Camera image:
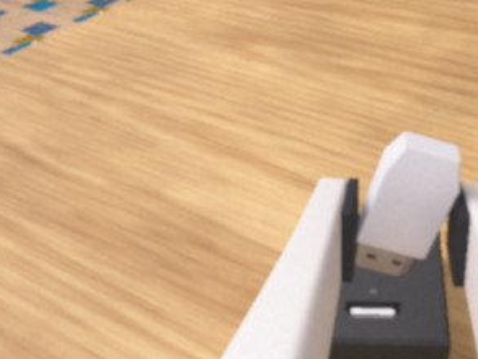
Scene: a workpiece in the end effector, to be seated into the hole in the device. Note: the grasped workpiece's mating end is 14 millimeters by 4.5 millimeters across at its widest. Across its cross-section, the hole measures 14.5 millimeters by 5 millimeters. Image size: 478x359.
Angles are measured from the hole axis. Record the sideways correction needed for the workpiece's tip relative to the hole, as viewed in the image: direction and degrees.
Right, 17°
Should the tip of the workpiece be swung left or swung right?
It should be swung right.
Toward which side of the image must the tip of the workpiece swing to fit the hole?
Right
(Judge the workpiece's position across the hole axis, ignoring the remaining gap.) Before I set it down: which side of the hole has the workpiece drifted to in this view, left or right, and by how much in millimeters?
Right, 1.3 millimeters
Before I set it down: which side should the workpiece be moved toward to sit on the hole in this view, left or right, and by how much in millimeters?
Left, 1.3 millimeters
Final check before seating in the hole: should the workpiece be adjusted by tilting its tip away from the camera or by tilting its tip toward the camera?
It should be adjusted by tilting its tip 5° away from the camera.
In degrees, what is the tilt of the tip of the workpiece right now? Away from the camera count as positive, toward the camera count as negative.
-5°
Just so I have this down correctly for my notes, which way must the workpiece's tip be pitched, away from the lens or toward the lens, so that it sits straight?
Away
